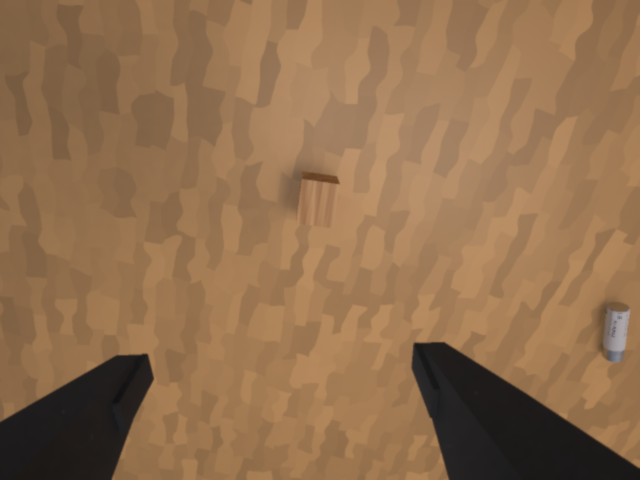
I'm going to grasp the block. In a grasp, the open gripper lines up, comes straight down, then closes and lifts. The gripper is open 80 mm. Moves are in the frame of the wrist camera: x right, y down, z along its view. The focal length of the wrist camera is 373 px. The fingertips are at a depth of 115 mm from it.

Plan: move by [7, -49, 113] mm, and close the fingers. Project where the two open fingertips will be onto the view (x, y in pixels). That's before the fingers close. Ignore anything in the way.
[246, 222] and [377, 218]

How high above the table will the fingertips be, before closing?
33 mm

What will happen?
The fingers miss it, and close on air.

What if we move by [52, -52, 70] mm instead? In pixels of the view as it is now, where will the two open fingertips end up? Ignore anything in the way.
[320, 212] and [480, 207]

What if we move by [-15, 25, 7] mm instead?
[115, 434] and [362, 423]

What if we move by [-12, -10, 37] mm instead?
[162, 310] and [359, 302]

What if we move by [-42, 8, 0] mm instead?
[13, 391] and [276, 379]
